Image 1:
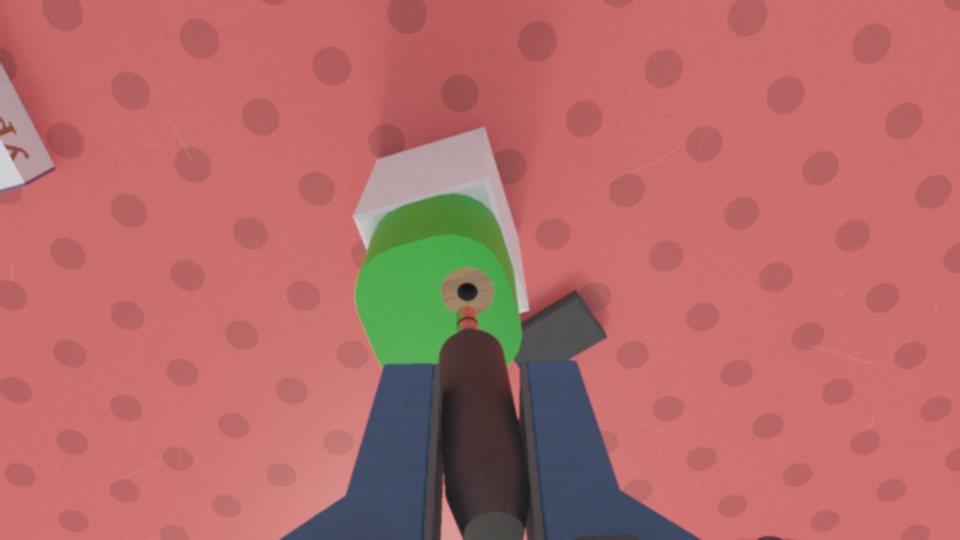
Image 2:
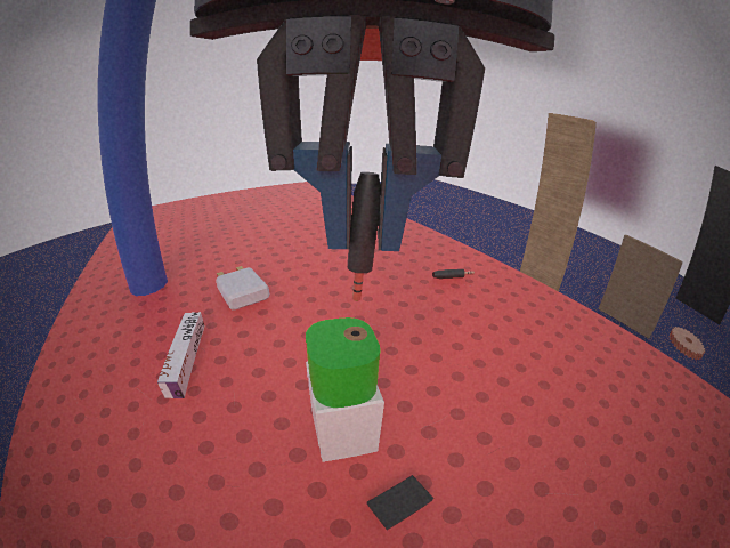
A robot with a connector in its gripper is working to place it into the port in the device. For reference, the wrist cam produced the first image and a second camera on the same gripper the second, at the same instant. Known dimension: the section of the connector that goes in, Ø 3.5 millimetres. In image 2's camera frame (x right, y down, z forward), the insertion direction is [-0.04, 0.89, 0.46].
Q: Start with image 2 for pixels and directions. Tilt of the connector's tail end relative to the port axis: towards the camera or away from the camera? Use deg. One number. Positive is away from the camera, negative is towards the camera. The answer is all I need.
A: 0.5
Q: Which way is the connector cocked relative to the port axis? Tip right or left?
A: Left
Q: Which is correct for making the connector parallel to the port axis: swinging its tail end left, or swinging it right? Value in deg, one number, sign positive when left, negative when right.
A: 3.8
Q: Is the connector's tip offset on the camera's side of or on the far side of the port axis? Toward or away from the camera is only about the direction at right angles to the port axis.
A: Far side
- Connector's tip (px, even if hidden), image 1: (466, 314)
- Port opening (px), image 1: (467, 291)
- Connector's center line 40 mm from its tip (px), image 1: (486, 476)
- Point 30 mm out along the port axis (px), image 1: (466, 382)
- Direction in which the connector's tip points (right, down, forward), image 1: [-0.07, -0.40, 0.91]
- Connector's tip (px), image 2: (356, 299)
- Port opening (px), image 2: (355, 333)
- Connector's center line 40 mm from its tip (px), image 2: (366, 199)
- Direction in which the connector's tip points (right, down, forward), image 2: [-0.10, 0.89, 0.45]
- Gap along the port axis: 14.6 mm
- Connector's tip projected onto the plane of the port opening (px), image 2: (355, 329)
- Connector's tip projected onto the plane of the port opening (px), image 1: (466, 276)
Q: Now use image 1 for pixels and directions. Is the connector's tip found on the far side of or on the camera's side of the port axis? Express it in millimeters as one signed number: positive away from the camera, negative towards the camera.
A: -3.1
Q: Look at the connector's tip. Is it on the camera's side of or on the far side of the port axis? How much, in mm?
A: Camera's side, 3.1 mm
